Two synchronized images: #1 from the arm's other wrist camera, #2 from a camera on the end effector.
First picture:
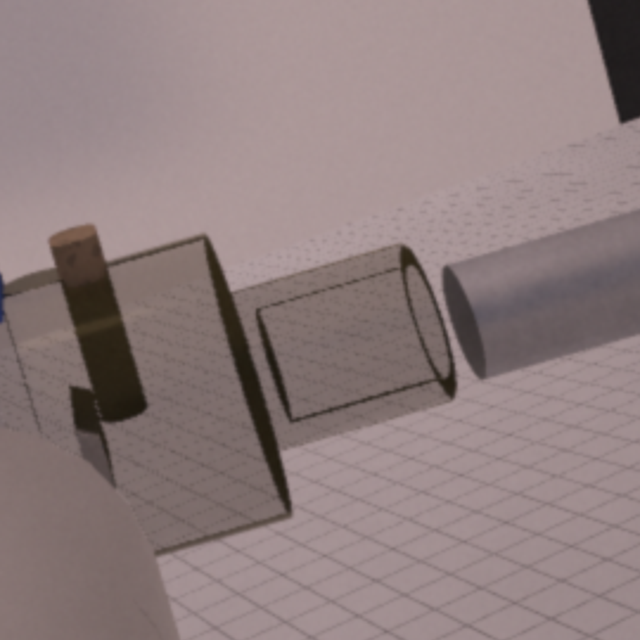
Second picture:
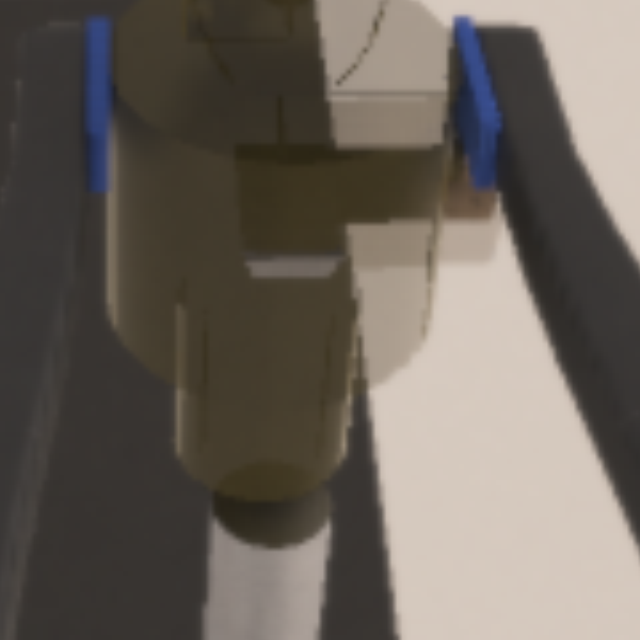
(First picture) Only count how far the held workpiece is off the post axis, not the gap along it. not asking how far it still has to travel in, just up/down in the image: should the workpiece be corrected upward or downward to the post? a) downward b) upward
a
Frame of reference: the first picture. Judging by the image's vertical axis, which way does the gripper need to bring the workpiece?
Down
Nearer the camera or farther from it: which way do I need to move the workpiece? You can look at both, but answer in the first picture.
Nearer the camera.
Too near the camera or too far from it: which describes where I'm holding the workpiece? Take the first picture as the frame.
Too far from it.
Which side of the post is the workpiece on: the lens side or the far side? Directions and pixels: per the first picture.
the far side
